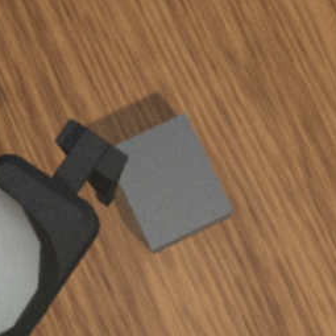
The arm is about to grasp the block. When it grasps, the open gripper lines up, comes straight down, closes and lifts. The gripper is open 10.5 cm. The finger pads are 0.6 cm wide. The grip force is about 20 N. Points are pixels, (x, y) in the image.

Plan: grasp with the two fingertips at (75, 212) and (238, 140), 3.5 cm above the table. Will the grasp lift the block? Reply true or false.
false
